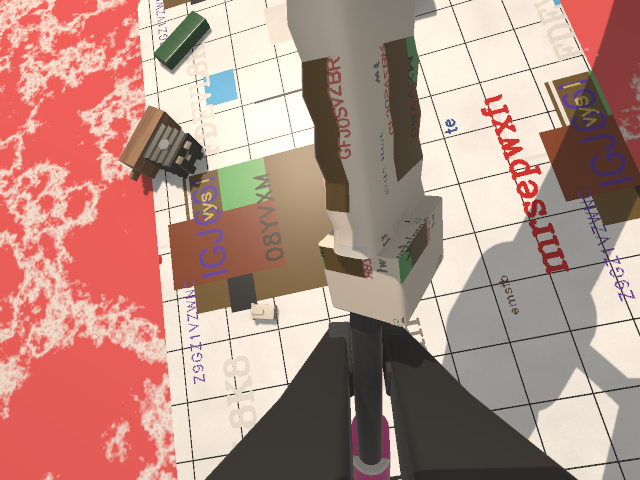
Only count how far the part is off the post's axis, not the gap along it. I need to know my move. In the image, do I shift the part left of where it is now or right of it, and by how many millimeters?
Left of it, 5.4 mm
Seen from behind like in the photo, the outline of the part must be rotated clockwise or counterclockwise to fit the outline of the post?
counterclockwise
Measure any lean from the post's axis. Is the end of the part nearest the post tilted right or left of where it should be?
right
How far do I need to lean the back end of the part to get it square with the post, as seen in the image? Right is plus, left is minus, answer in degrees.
6°
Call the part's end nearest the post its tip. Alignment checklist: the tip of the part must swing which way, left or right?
left
